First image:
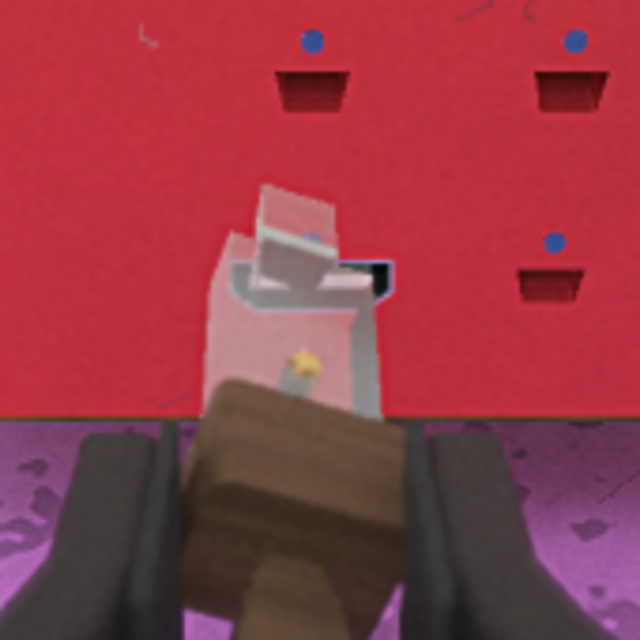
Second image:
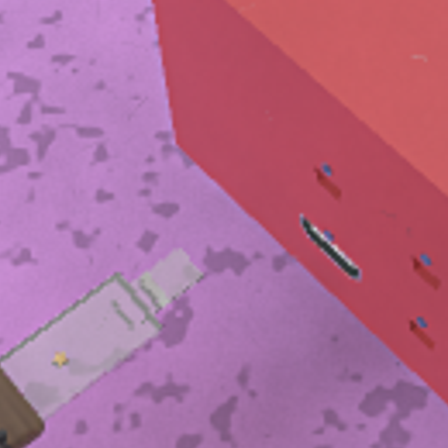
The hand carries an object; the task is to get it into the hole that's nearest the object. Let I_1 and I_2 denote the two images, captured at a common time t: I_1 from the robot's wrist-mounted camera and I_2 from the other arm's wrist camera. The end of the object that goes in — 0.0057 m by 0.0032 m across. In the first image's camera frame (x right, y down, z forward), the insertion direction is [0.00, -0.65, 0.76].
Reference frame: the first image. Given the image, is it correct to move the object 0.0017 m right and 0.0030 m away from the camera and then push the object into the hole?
No. Twist the object 20° counterclockwise, as seen from its rear end. Then make that move, and push it straight in.
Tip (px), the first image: (291, 212)
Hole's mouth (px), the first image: (312, 92)
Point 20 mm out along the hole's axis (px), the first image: (314, 210)
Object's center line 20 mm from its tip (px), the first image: (291, 365)
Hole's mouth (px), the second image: (328, 185)
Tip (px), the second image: (190, 264)
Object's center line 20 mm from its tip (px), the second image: (80, 347)
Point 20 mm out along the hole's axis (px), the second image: (229, 260)
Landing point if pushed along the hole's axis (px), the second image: (320, 167)
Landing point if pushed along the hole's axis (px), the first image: (291, 58)
